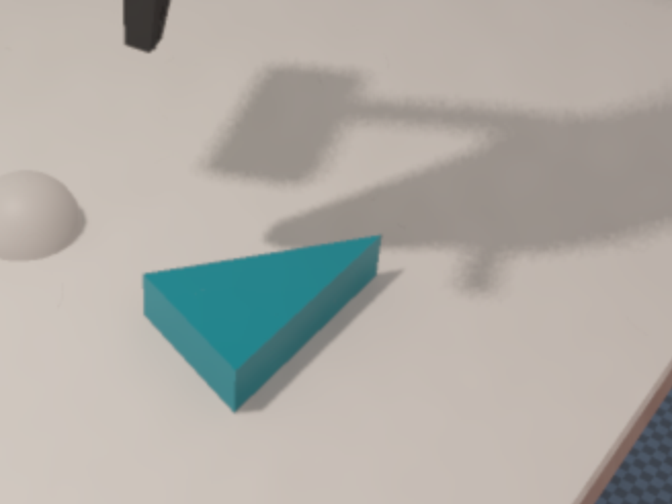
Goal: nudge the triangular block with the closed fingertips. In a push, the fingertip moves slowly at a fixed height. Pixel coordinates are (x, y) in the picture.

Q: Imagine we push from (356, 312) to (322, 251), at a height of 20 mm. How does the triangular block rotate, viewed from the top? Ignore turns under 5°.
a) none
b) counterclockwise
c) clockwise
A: b
